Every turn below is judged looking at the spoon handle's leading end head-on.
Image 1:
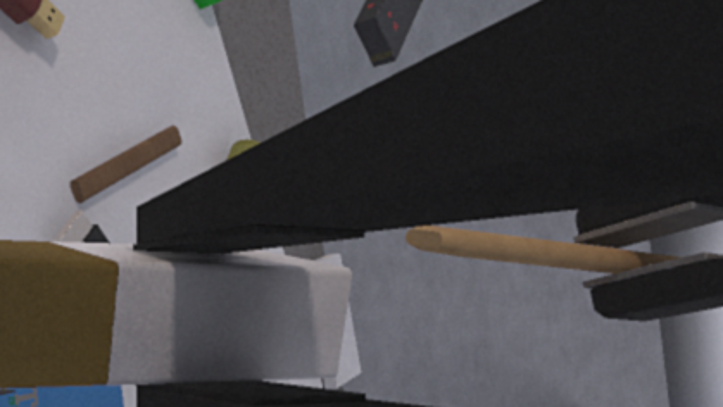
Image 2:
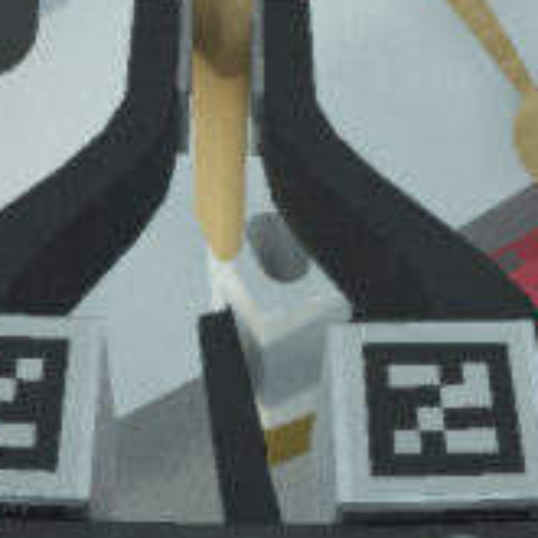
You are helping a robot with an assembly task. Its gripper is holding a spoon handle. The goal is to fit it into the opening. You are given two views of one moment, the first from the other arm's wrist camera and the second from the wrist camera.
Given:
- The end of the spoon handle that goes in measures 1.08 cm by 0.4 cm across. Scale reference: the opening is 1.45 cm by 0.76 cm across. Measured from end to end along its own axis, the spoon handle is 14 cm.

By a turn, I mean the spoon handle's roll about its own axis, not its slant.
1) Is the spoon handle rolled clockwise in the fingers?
yes
